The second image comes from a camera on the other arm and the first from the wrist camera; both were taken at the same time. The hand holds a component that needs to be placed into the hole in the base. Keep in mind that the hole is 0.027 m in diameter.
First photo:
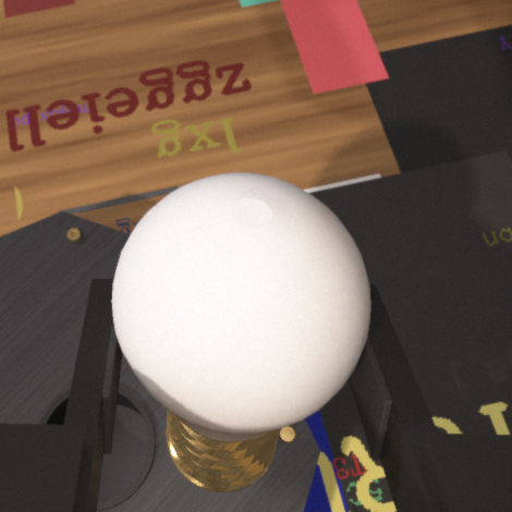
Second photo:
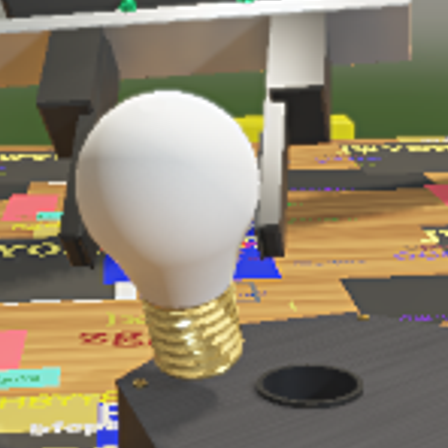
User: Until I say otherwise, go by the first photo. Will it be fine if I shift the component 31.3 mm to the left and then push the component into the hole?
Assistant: No. Tilt the component's back end 4° to the left and 20° toward the bottom of the picture, pivoting on its leading end. Then make that move, and push it straight in.
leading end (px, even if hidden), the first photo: (220, 440)
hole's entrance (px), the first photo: (94, 443)
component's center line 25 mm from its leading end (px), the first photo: (227, 385)
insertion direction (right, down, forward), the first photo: [0.06, 0.44, 0.90]
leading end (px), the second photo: (199, 352)
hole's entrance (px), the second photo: (309, 382)
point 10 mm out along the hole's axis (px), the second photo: (310, 349)
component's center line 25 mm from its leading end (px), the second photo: (185, 281)
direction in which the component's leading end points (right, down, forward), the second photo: [0.11, 0.77, 0.63]
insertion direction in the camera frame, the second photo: [0.00, 0.94, 0.33]
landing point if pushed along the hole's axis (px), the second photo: (199, 379)
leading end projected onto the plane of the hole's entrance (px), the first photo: (220, 444)
